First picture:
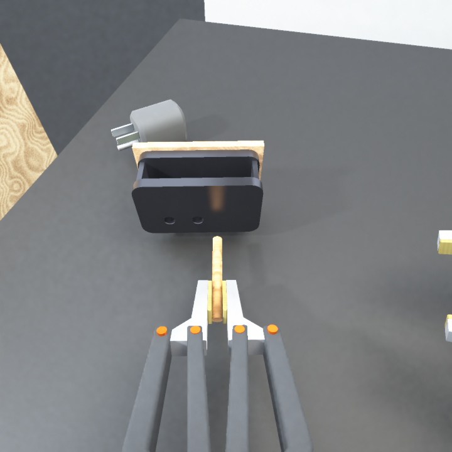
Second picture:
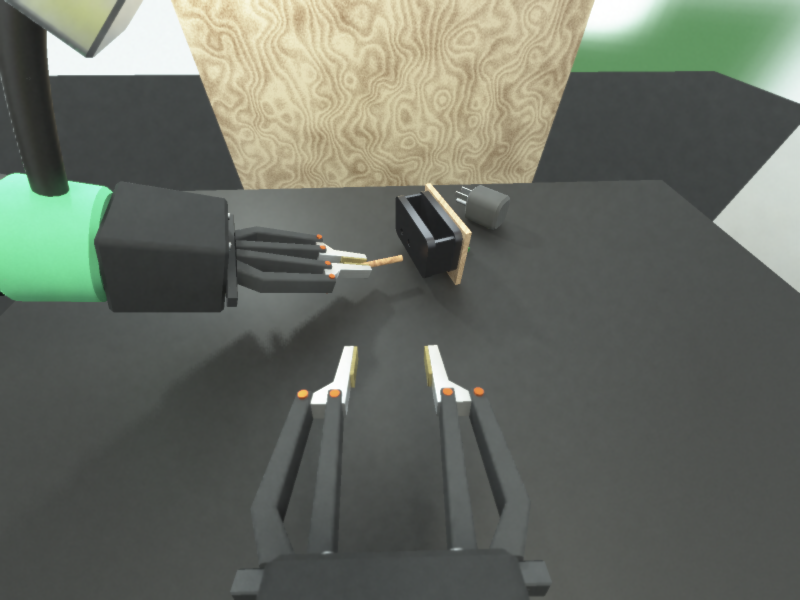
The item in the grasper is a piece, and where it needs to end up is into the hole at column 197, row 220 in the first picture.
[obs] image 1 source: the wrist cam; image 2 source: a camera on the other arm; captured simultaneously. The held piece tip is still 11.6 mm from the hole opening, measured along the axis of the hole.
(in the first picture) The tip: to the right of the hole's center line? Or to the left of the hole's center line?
Right
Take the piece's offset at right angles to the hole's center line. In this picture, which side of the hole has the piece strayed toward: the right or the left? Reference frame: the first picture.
It has strayed toward the right.
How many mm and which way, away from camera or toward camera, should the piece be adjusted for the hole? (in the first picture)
4.4 mm toward the camera.
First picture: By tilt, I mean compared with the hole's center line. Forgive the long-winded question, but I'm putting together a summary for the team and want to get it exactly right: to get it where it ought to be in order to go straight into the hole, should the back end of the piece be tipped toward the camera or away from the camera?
Away
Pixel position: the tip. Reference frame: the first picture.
[217, 239]
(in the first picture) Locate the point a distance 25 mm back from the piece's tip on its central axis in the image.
[217, 273]
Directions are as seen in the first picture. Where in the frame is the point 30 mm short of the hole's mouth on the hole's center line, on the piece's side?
[196, 260]
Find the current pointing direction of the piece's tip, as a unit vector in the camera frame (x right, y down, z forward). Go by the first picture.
[-0.01, -0.76, 0.65]
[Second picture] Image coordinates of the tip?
[401, 258]
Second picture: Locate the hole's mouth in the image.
[408, 242]
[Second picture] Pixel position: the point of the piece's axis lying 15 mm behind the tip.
[386, 261]
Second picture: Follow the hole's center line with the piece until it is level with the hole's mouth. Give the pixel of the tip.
[413, 255]
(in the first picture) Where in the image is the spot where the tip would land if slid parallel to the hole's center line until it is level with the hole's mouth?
[217, 224]
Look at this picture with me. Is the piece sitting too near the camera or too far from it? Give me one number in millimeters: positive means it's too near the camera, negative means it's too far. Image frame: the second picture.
+5.7 mm
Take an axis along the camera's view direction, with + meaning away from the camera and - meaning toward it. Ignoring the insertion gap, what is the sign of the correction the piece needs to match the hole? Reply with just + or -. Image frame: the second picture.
+
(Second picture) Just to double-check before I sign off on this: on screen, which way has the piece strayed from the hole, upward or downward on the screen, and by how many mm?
Downward, 12.1 mm
